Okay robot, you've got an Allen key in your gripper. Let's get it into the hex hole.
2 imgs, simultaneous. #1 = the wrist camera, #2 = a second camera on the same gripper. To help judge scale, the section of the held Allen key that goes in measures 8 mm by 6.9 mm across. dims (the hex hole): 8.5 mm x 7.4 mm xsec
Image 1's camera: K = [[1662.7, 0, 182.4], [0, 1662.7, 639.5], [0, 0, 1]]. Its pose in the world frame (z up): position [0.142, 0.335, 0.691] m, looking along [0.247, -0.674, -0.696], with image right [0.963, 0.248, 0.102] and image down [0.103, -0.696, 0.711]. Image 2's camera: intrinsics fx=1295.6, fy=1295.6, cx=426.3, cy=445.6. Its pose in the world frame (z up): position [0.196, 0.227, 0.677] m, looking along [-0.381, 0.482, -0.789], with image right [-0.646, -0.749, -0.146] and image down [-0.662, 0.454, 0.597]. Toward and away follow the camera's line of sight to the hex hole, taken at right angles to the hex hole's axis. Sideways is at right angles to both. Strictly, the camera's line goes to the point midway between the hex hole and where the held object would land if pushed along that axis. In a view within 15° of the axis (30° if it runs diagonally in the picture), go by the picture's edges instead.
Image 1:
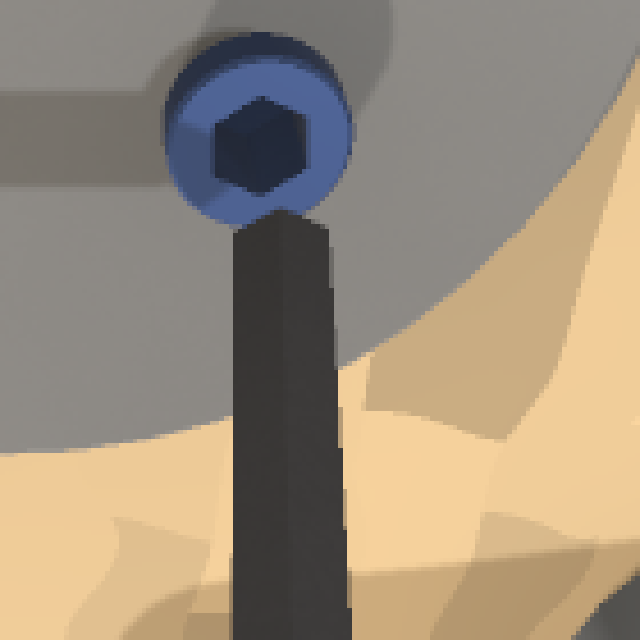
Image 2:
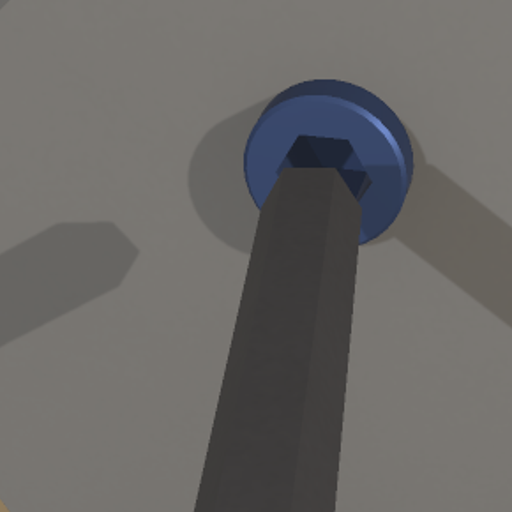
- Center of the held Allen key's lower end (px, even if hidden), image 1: (281, 248)
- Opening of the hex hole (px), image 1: (260, 147)
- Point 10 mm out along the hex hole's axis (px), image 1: (279, 217)
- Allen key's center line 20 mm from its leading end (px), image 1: (286, 435)
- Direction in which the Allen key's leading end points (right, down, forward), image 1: [0.02, -0.76, 0.64]
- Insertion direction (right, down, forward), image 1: [-0.10, -0.71, 0.70]
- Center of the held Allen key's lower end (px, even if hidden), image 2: (312, 205)
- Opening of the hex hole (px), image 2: (323, 177)
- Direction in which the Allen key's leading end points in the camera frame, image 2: [0.00, -0.61, 0.79]
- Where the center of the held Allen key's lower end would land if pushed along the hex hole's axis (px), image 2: (337, 152)
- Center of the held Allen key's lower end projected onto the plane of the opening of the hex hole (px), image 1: (263, 178)
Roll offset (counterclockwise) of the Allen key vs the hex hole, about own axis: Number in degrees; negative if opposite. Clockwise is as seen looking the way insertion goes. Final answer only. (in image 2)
1.7
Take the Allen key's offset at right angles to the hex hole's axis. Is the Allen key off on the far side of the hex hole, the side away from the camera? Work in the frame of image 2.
No
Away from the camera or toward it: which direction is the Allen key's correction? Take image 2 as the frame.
Away from the camera.
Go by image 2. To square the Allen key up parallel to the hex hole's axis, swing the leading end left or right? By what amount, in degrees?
7.7 degrees right
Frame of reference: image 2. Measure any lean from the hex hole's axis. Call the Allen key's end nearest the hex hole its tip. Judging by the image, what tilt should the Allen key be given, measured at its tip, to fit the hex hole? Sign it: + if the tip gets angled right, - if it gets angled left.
7.7°
